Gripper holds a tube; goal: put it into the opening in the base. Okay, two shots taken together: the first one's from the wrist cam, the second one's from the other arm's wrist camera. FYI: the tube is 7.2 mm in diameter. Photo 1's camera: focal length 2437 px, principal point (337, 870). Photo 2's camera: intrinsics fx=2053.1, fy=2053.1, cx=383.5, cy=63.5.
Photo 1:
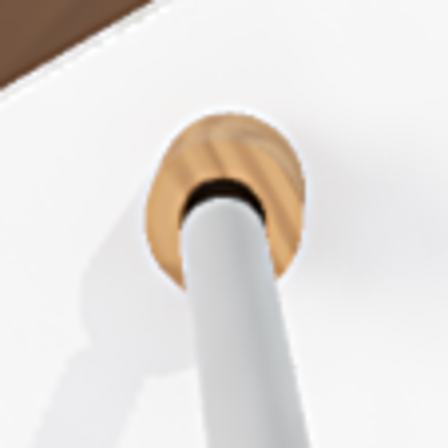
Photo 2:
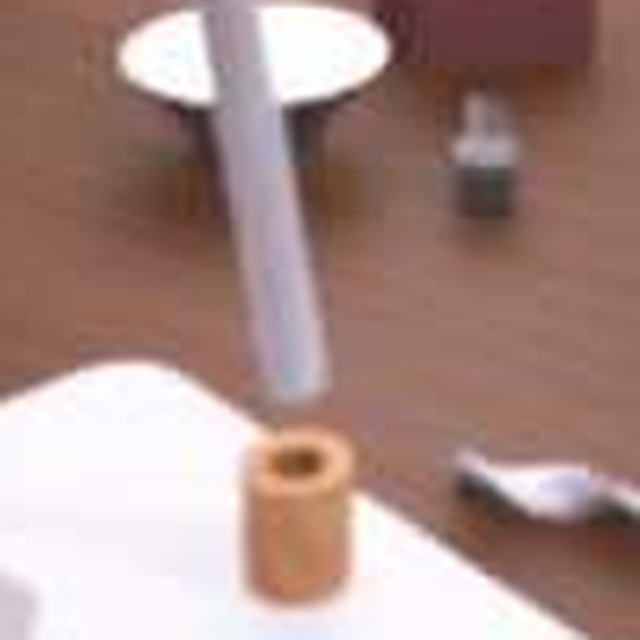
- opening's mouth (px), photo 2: (295, 461)
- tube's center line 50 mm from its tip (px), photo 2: (228, 9)
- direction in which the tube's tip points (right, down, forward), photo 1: [-0.10, -0.55, 0.83]
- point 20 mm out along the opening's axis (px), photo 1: (213, 269)
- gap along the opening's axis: 11.1 mm
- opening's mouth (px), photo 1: (223, 221)
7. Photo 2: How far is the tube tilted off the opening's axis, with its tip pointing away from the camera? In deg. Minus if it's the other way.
7
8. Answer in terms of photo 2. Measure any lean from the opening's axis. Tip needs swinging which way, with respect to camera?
Toward the camera.
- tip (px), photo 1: (223, 241)
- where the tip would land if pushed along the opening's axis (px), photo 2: (299, 463)
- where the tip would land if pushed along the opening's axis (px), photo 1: (228, 216)
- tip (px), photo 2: (297, 383)
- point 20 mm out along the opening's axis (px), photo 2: (290, 314)
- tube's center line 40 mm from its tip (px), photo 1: (255, 432)
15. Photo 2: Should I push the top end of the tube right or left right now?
Right
